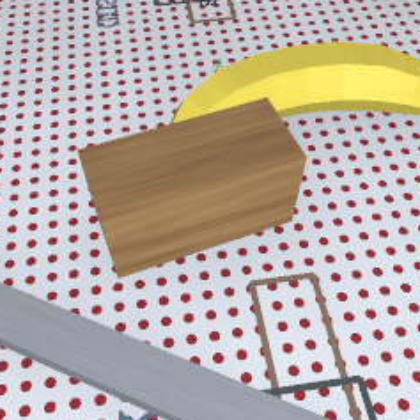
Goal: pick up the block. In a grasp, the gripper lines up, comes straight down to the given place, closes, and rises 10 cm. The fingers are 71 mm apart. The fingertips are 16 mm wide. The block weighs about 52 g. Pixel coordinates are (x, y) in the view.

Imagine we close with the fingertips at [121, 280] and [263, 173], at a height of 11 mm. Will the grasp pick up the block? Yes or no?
No
